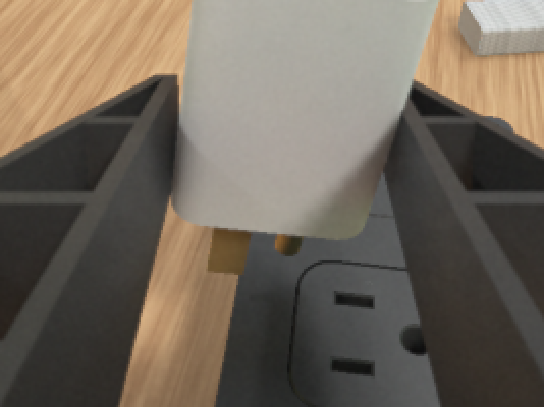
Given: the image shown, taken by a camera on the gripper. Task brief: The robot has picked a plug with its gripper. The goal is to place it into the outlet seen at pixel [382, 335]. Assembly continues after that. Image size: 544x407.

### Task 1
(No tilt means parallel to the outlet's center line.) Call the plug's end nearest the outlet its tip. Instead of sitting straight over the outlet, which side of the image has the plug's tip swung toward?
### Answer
Left
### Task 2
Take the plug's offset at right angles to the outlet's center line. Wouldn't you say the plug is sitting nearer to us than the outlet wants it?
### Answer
No
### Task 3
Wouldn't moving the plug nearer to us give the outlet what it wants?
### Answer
Yes
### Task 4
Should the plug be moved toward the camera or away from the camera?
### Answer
toward the camera
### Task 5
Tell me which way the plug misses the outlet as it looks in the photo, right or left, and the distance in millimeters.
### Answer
Left, 23.9 millimeters
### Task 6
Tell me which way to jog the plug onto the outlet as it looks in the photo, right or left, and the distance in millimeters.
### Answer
Right, 23.9 millimeters
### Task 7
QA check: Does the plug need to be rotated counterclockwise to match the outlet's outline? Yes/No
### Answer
No
